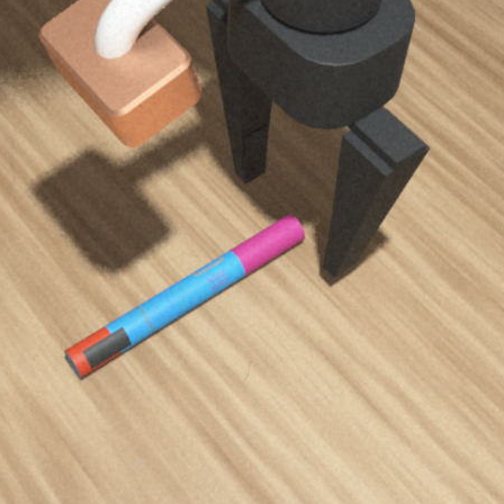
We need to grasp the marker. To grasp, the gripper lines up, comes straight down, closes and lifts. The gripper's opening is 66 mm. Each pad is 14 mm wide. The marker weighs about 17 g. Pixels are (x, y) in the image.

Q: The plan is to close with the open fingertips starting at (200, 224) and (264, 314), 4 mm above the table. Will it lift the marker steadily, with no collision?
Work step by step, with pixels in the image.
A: Way in: clear.
The fingers overlap it by 12 mm from their tips.
Width at the pads: 16 mm
Once gripped, the pads press on it head-on.
Weight: about 17 g
Center of mass: (190, 292), 28 mm horizontally from the middle of where it's gripped
The pads can hold that.
Answer: Yes.
